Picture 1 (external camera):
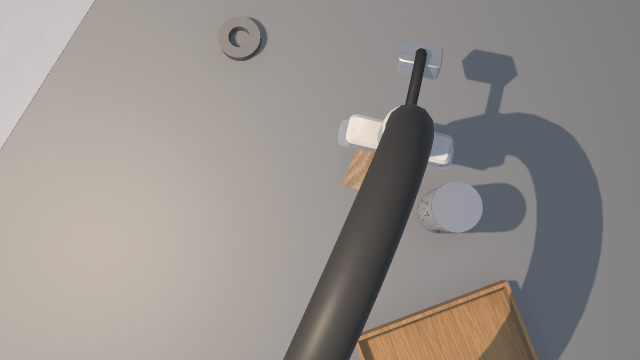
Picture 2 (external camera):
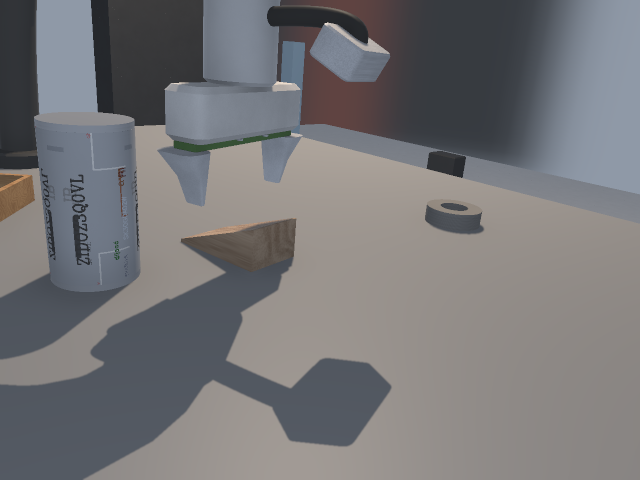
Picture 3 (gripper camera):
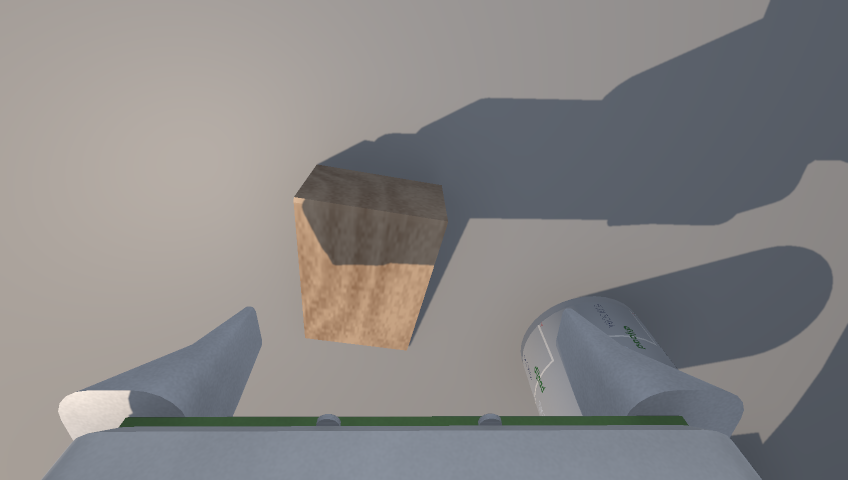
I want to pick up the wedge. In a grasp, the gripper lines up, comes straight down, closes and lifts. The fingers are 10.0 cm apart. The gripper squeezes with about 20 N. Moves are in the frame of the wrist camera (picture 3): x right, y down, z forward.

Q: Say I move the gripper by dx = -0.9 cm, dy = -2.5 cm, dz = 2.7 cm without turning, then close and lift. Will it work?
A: Yes.
